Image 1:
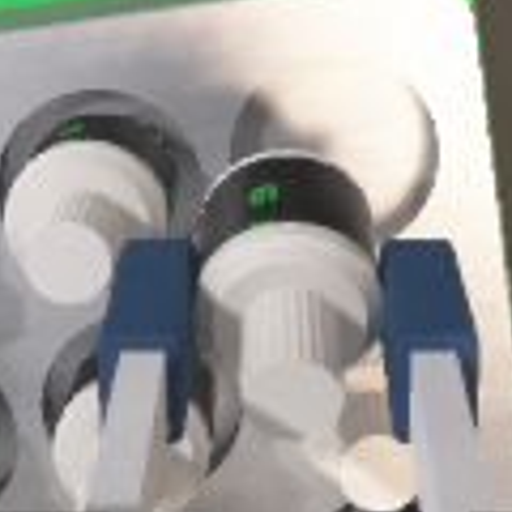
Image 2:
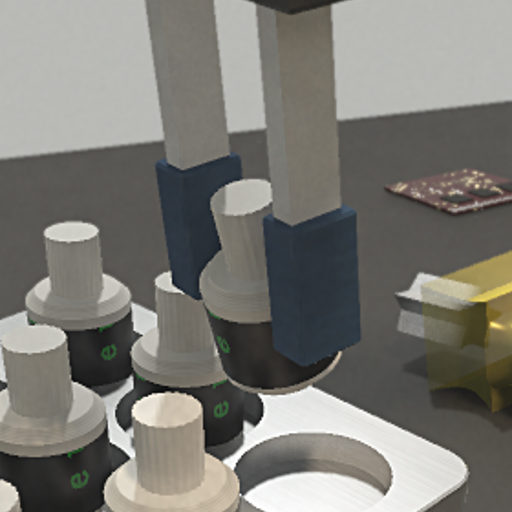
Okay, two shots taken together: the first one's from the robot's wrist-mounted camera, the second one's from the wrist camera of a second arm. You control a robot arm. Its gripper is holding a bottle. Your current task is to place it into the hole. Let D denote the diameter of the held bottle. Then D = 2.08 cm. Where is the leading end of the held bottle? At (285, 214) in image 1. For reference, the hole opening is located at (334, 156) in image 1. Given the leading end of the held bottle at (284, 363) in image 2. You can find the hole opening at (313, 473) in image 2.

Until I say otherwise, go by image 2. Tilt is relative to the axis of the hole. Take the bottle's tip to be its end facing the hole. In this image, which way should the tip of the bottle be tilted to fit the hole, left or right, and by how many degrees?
Left, 11 degrees

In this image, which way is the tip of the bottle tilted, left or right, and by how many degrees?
Right, 11 degrees

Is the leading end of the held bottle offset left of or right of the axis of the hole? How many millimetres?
5.2 mm left

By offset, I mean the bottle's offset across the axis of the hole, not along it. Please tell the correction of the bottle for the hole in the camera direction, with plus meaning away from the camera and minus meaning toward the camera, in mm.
-4.3 mm

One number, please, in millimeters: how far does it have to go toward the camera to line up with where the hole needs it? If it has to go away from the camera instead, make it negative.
+4.3 mm

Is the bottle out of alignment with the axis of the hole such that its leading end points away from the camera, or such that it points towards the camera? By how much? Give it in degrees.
10° away

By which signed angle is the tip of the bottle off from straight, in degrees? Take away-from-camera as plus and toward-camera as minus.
+10°
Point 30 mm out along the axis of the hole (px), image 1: (343, 231)
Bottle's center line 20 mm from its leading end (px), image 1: (289, 318)
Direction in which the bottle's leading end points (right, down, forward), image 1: [-0.02, -0.46, 0.89]
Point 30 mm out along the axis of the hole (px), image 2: (315, 322)
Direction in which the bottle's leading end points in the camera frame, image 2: [0.13, 0.71, 0.69]
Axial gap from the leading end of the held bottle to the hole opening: 20.0 mm
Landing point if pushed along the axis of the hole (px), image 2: (284, 460)
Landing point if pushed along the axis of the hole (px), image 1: (286, 166)

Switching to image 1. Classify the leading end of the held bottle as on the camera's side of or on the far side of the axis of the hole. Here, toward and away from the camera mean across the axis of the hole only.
Far side

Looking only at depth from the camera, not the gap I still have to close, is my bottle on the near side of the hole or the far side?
It's on the far side.

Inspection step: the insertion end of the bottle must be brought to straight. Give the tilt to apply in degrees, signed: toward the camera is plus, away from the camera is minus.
-15°

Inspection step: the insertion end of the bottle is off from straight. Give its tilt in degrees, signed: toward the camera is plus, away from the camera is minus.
15°
